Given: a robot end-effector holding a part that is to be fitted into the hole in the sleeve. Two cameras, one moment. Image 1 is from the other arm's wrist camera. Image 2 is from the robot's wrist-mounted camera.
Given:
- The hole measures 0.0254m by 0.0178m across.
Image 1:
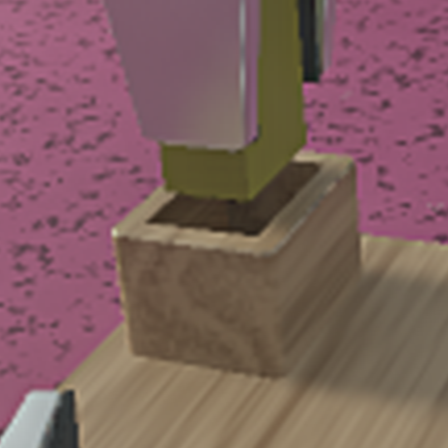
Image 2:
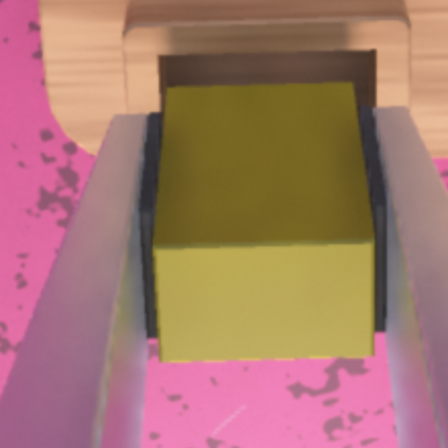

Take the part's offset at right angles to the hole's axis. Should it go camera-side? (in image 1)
Yes.
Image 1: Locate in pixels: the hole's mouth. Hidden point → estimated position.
(237, 192)
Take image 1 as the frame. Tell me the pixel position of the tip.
(238, 168)
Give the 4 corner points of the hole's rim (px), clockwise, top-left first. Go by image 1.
(144, 222), (220, 152), (325, 163), (257, 237)
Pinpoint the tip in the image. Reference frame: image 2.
(261, 135)
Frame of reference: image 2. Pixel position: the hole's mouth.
(269, 120)
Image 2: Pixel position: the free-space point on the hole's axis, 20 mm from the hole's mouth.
(272, 214)
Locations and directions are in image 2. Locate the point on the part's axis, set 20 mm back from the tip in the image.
(263, 233)
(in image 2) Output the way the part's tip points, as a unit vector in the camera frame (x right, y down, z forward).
[-0.02, -0.36, 0.93]
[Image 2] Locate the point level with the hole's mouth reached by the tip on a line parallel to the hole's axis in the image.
(260, 120)
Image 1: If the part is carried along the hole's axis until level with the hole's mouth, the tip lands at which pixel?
(240, 189)
